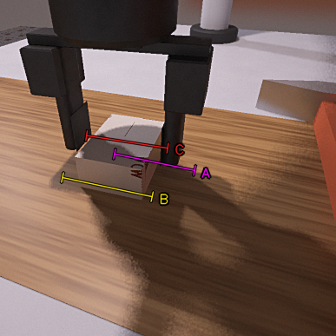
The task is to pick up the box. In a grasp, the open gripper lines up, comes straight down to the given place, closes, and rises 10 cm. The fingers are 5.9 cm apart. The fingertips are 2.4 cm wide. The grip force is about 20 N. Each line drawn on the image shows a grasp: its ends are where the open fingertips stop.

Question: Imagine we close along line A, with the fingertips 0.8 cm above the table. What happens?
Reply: A finger hits the box on the way in.
